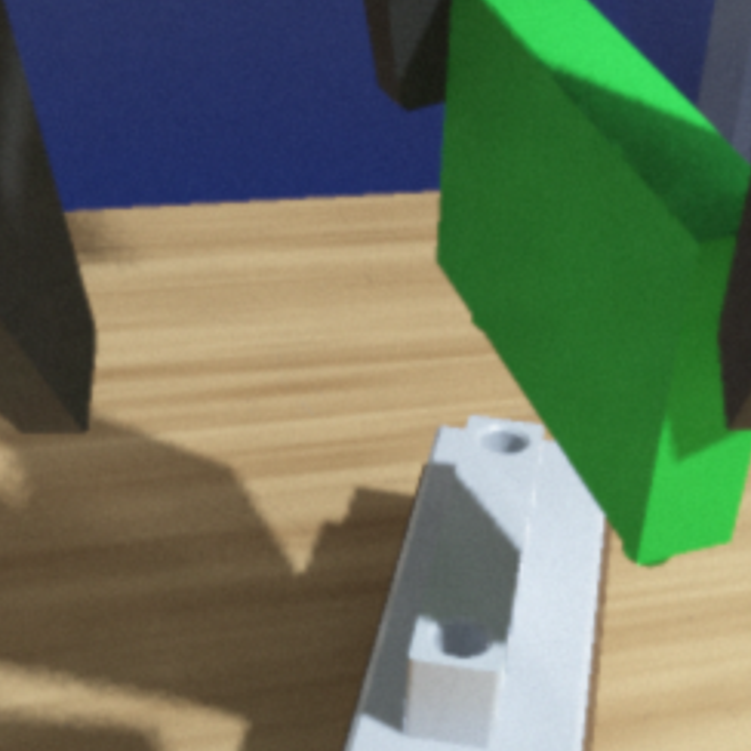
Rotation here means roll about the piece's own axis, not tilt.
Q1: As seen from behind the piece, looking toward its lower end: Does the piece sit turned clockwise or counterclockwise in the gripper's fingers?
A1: Clockwise
